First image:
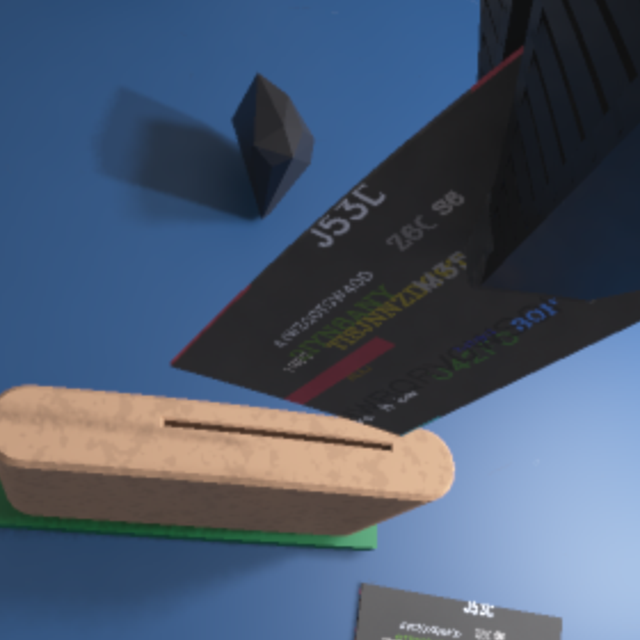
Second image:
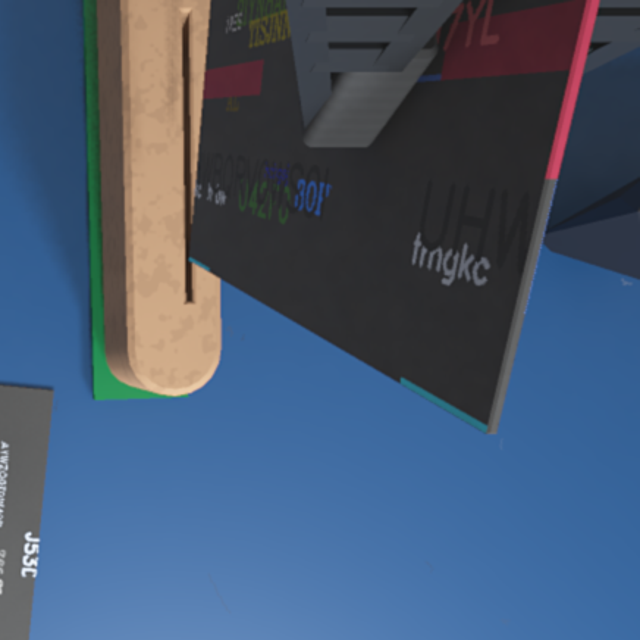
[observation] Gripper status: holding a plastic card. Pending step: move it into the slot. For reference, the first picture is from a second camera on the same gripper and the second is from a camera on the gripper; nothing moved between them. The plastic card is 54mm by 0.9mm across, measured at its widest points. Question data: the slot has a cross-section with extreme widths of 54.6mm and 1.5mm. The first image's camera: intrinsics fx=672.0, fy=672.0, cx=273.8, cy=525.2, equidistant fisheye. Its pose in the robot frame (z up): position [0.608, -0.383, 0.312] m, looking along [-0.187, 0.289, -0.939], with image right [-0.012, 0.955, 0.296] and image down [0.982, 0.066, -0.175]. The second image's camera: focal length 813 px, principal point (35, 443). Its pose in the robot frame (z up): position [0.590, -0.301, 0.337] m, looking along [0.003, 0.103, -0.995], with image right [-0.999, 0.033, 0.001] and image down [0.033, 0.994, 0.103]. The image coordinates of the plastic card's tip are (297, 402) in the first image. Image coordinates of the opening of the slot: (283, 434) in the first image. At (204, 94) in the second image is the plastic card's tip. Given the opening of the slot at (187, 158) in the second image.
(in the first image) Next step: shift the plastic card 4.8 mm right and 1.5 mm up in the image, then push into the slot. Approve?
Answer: No. Swing the plastic card's rear end 16° left and 5° down in the image, pivoting on its tip. Then make that move, and guide it straight in.
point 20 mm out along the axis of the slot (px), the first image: (314, 404)
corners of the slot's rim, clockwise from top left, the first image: (167, 419), (388, 443), (388, 449), (167, 425)
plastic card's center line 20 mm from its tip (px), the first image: (365, 358)
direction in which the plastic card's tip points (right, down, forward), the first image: [-0.55, 0.24, 0.80]
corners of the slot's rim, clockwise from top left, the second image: (182, 16), (189, 15), (193, 296), (185, 296)
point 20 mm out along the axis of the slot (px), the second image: (209, 129)
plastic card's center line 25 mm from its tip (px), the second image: (258, 88)
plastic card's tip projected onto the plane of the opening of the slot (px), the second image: (179, 133)
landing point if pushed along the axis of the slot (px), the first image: (263, 438)
